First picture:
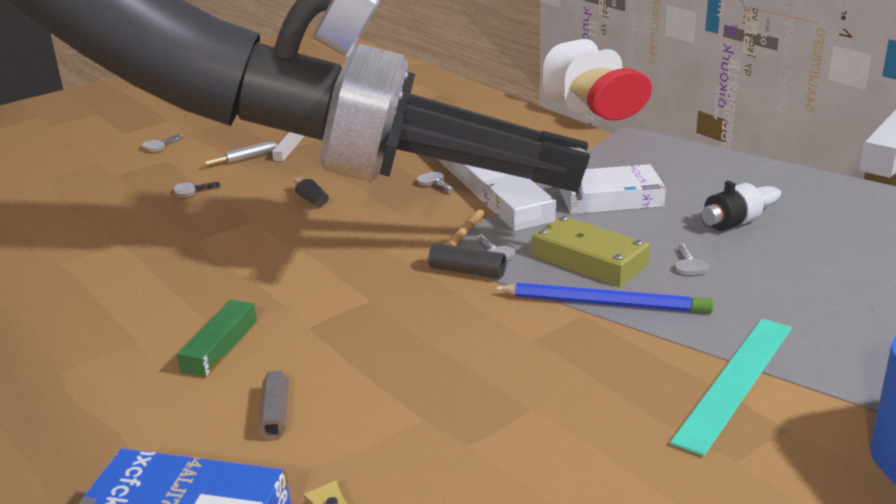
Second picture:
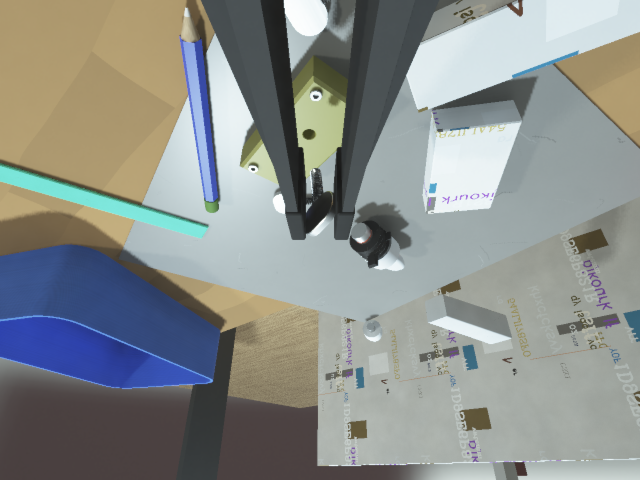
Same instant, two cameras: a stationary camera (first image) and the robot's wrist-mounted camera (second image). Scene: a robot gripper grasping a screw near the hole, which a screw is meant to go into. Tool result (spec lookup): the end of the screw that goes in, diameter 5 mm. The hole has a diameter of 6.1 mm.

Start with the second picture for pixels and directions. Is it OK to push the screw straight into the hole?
No. Tilt the screw's rear end 4° left and 9° to the far side, pivoting on its leading end. Shift the screw 3.3 mm left. Then slide it straight in.
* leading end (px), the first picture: (580, 199)
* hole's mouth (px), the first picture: (578, 234)
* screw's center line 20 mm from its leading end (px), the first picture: (576, 169)
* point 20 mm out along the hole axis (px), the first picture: (579, 206)
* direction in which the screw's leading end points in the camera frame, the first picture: [0.18, 0.90, 0.40]
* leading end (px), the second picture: (315, 172)
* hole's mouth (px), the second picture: (309, 134)
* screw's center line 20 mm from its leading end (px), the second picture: (318, 203)
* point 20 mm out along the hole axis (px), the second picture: (308, 165)
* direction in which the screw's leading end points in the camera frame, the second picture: [-0.07, -0.75, 0.66]
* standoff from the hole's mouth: 23.5 mm
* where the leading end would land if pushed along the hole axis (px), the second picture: (316, 135)
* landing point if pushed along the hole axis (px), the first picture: (579, 232)

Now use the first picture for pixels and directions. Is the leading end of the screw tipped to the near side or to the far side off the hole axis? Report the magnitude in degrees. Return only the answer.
near side, 4°

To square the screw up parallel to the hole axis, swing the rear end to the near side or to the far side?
near side
